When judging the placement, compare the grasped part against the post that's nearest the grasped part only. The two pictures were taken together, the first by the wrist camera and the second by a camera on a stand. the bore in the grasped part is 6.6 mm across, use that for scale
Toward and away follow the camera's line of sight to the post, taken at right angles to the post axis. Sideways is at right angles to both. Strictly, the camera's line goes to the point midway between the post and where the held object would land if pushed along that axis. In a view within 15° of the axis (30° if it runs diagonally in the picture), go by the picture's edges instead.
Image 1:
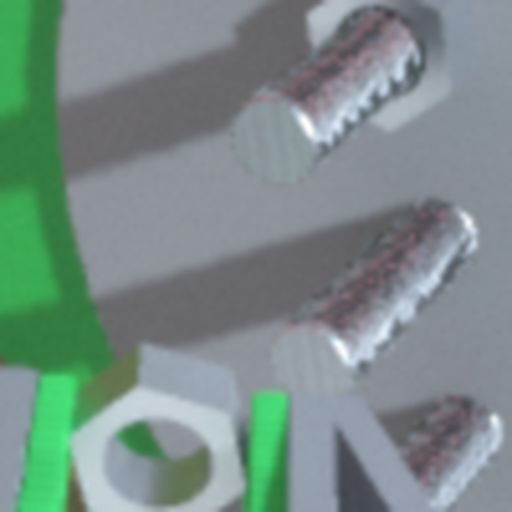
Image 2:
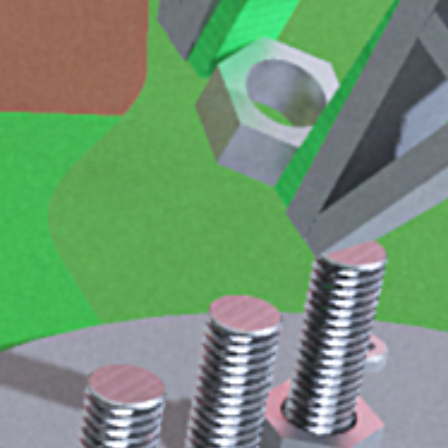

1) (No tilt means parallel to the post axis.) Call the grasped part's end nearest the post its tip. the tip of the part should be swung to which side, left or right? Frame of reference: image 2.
right
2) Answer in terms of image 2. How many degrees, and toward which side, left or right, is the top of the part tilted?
15.7 degrees, right
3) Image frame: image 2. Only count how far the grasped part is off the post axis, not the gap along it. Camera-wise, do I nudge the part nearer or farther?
nearer
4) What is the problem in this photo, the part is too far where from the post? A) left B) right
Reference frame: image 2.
A
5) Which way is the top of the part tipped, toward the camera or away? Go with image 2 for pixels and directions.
toward
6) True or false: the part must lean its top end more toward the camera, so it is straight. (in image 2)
False
